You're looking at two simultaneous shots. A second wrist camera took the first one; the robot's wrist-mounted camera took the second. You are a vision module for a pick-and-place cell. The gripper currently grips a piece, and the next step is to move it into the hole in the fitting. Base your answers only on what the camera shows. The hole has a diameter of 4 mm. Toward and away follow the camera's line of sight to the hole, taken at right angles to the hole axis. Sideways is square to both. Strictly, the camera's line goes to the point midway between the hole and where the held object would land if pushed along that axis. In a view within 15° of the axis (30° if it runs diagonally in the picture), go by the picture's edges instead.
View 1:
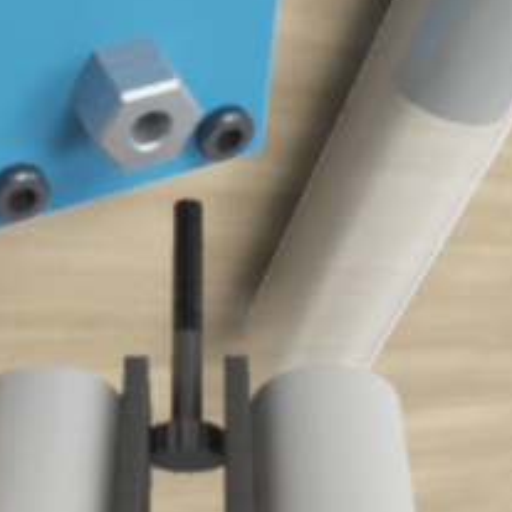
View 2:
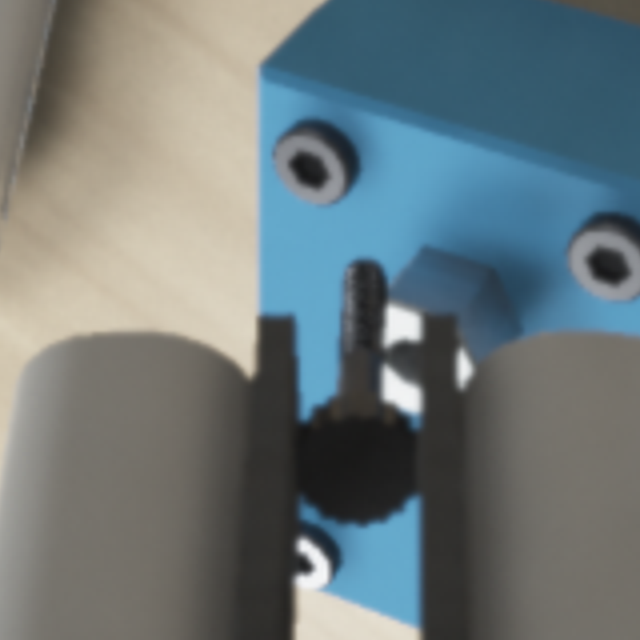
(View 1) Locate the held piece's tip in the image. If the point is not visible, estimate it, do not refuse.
[188, 204]
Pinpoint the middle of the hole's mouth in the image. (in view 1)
[151, 130]
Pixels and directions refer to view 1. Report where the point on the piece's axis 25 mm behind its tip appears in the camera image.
[186, 448]
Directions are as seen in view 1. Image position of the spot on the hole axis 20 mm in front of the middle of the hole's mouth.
[248, 283]
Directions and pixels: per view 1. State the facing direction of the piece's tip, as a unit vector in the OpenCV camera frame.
[0.00, -0.93, 0.36]
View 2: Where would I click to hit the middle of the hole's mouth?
[413, 363]
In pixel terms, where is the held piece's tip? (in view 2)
[365, 276]
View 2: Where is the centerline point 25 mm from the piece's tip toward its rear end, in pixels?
[358, 461]
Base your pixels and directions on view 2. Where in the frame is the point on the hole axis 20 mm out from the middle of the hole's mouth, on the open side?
[278, 545]
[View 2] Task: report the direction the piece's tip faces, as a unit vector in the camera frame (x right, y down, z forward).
[0.00, -0.46, 0.89]
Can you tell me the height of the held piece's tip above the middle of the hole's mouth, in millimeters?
3 mm
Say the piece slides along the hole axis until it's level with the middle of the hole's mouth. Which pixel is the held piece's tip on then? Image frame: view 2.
[382, 256]
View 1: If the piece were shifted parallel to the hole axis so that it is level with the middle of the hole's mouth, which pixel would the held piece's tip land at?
[177, 187]
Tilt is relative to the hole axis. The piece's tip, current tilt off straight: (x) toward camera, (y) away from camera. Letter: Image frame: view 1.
x
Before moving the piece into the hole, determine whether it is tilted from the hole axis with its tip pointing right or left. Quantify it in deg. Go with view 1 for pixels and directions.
Right, 28.0°
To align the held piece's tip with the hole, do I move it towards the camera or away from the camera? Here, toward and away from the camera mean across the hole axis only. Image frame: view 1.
Towards
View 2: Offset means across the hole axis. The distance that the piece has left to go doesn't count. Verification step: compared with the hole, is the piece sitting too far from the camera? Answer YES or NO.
NO
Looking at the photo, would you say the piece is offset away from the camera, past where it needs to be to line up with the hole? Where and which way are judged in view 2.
No
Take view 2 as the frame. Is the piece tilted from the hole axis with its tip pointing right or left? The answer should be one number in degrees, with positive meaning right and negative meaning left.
-14.9
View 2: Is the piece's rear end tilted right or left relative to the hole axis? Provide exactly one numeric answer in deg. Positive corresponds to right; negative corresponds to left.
14.9
